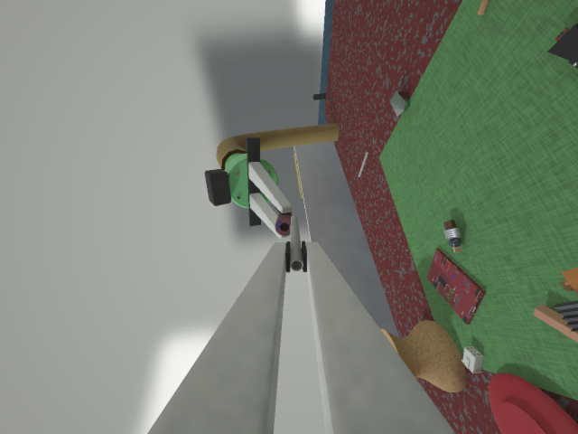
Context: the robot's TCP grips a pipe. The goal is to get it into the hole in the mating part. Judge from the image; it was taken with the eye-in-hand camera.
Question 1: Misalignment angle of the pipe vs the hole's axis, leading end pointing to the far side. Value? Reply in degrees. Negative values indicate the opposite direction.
2
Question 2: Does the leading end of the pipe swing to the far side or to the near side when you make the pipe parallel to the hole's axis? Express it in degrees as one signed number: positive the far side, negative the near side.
-2
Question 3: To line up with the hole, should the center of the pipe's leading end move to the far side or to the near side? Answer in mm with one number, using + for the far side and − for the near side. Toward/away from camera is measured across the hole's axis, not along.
8.9
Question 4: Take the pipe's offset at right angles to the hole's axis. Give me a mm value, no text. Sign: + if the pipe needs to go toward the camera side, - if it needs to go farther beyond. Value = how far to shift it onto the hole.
-8.9
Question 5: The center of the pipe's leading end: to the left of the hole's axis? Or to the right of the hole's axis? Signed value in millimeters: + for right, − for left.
7.8
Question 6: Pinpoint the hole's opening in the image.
(284, 227)
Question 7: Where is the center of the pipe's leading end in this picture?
(294, 218)
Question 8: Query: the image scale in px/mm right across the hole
1.1
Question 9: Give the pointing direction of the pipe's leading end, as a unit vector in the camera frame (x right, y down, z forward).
[0.01, -0.24, 0.97]
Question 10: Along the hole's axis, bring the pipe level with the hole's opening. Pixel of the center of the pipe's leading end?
(294, 218)
